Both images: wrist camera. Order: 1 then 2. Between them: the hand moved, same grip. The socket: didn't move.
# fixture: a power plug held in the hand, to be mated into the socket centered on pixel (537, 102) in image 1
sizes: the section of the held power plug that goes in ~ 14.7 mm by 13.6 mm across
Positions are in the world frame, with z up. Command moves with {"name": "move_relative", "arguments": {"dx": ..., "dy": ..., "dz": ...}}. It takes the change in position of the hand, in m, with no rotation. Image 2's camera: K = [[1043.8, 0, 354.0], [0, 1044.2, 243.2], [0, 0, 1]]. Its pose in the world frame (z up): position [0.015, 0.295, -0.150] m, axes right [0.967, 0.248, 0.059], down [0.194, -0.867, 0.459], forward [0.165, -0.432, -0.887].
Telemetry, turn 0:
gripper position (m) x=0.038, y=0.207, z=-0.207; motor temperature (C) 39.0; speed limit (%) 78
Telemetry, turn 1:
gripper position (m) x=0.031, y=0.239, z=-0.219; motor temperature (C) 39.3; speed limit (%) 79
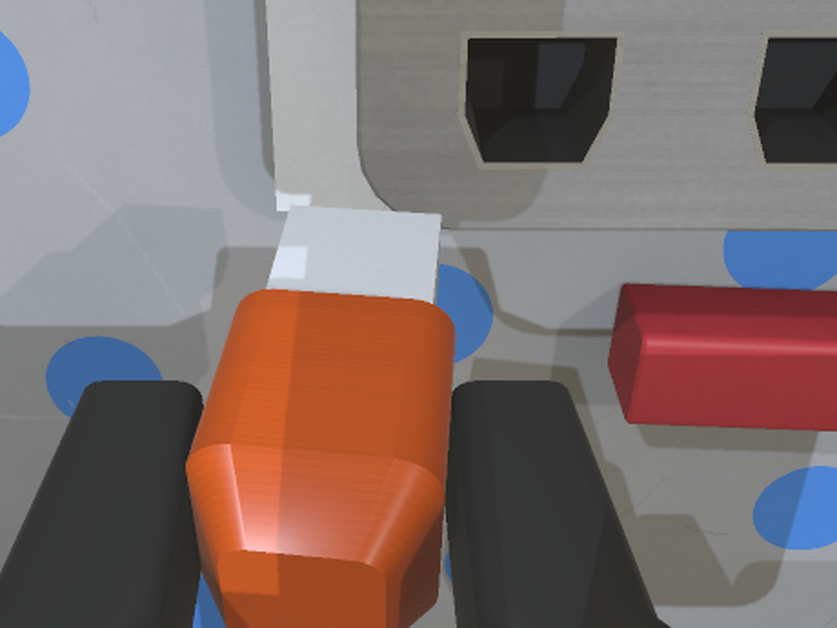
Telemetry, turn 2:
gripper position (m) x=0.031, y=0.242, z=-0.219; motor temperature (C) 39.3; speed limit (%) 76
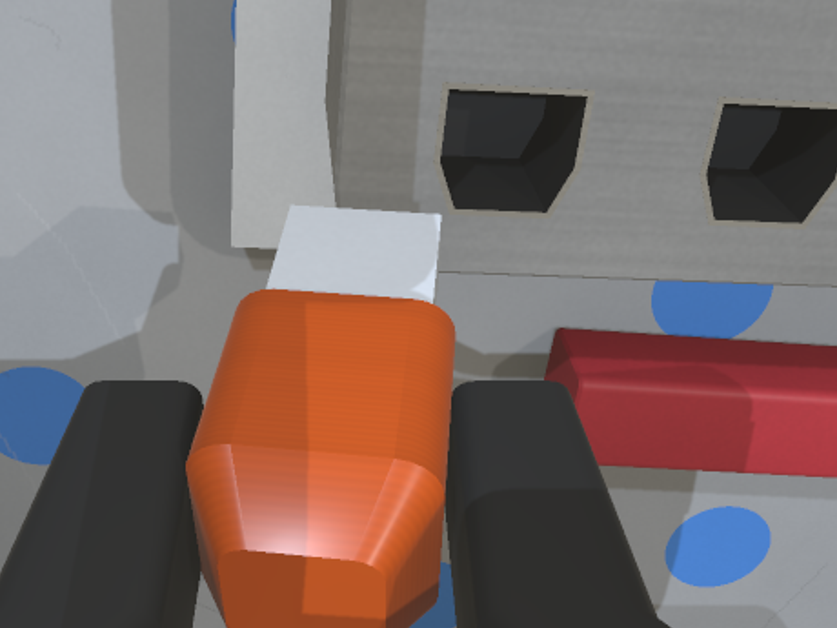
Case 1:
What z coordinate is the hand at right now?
-0.219 m
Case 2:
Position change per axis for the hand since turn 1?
x=0.000, y=0.003, z=0.000
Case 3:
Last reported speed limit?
76%
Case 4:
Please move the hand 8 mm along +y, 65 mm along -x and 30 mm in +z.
{"name": "move_relative", "arguments": {"dx": -0.065, "dy": 0.008, "dz": 0.030}}
